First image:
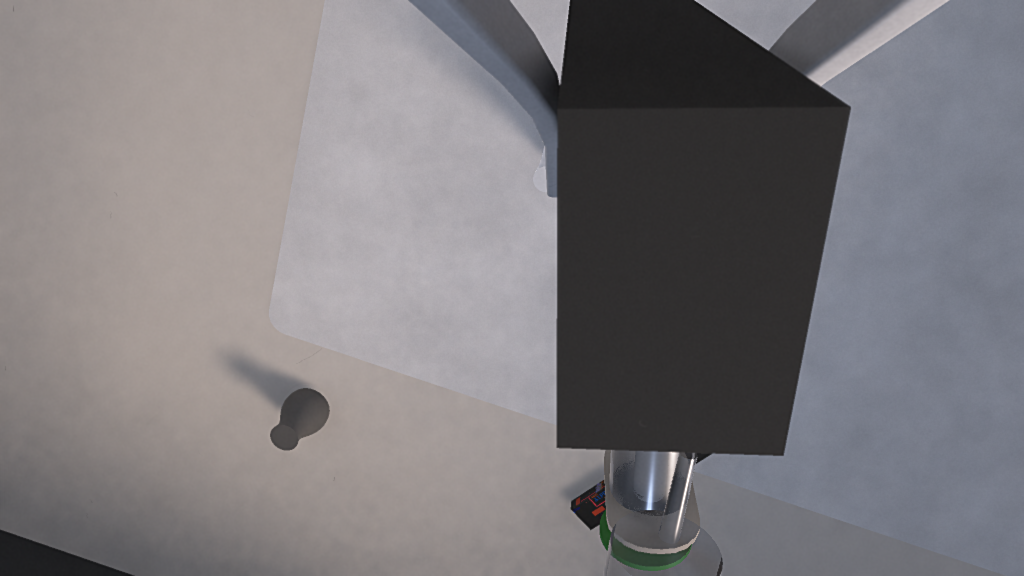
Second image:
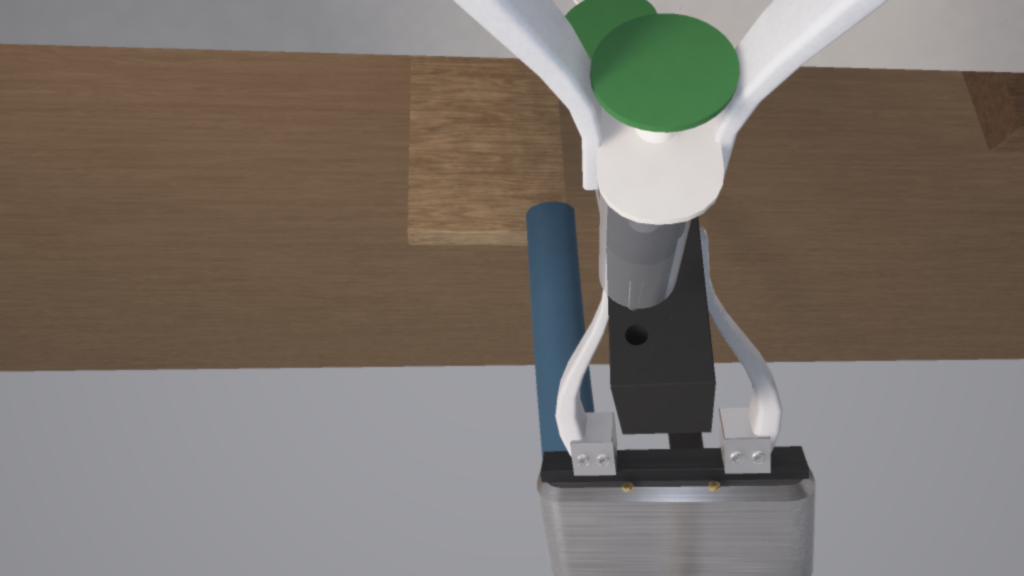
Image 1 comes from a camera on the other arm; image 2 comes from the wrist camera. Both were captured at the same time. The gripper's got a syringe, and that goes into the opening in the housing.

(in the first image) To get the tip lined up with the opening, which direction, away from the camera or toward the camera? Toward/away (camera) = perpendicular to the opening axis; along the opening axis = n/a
Toward

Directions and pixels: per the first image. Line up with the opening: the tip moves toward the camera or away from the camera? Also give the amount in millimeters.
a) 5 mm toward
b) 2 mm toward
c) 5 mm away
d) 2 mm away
b

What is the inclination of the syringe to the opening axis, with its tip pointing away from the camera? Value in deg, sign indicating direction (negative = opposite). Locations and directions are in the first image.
5

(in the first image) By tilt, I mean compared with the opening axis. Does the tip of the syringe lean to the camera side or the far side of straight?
It leans to the far side, by 5°.

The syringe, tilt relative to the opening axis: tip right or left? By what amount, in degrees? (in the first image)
Right, 6°

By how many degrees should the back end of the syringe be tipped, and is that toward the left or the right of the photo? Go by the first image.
6°, toward the right.
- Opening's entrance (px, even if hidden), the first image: x=700, y=384
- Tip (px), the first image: x=688, y=453
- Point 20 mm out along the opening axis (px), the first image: x=688, y=482
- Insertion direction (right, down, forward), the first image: [-0.03, -0.89, -0.46]
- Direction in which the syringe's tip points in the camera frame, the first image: [0.09, -0.91, -0.41]
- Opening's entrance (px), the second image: x=636, y=334
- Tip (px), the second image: x=633, y=305
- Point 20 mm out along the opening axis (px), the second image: x=632, y=304
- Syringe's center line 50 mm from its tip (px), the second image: x=644, y=216
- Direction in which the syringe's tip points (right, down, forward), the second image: [0.10, 0.43, 0.90]
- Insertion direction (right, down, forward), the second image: [0.21, 0.48, 0.85]
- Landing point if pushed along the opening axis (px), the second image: x=636, y=328
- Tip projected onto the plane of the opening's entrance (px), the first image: x=697, y=377

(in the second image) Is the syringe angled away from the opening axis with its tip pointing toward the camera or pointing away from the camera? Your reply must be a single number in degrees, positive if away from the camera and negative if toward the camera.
4

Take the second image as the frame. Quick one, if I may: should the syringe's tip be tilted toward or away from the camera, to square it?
Toward
